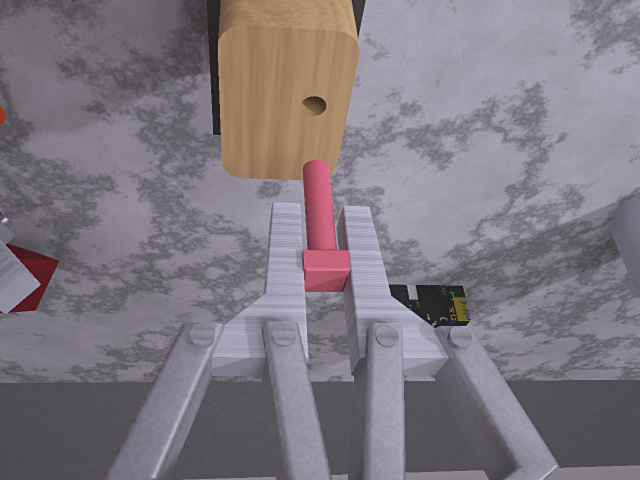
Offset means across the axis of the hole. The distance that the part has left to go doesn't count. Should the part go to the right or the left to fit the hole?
It should go to the right.

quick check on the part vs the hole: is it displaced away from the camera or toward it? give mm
away from the camera, 3.1 mm

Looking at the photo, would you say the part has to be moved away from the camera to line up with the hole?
No

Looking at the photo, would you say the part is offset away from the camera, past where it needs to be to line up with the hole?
Yes
